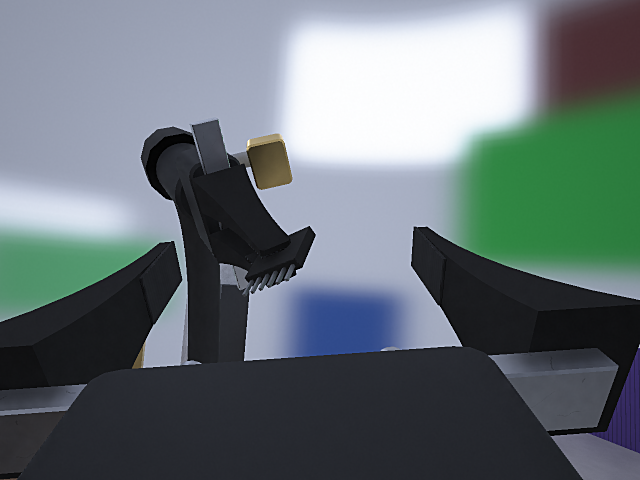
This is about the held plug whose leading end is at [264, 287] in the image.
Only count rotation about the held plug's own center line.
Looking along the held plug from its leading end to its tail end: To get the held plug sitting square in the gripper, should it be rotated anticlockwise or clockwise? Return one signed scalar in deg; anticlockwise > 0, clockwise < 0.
-26
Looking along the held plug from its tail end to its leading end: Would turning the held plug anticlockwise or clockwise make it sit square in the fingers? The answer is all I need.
Anticlockwise
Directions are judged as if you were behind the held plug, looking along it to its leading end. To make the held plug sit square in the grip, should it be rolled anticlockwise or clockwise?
Anticlockwise
